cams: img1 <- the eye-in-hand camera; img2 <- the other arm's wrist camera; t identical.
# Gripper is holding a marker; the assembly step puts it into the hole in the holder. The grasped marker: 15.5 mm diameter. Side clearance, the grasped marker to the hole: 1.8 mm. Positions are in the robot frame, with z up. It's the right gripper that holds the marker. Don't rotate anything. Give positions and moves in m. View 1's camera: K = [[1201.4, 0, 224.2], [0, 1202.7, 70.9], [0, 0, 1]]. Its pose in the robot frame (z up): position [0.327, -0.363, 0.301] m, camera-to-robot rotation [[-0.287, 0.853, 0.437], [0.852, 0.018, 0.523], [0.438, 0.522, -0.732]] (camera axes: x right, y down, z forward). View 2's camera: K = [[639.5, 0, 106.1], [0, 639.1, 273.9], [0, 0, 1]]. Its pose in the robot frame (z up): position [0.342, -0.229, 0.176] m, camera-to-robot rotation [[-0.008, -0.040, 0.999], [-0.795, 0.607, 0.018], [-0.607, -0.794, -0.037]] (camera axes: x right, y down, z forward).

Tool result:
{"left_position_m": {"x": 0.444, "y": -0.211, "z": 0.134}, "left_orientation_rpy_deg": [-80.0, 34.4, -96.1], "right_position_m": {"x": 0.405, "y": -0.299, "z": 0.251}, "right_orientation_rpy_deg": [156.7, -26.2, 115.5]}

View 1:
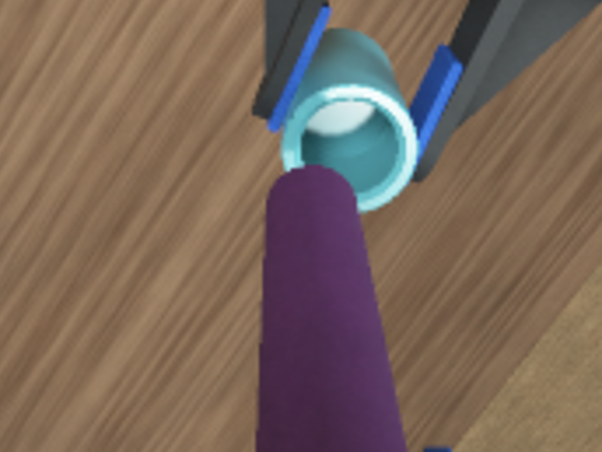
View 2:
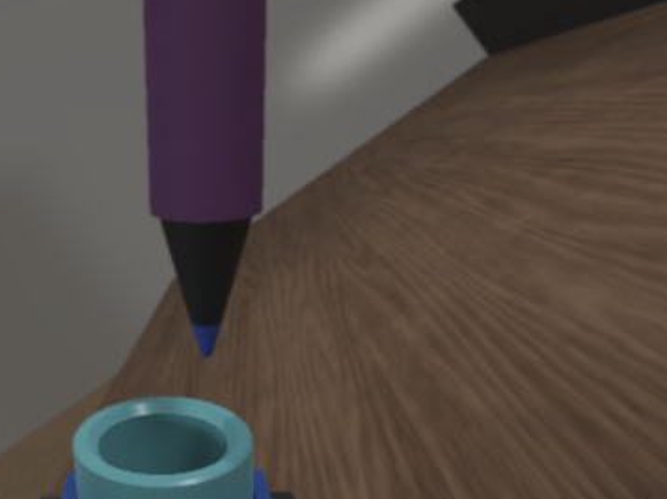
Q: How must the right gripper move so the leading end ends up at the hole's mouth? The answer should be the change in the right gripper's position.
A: {"x": -0.001, "y": 0.012, "z": -0.005}

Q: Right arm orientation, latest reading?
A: [156.7, -26.2, 115.5]
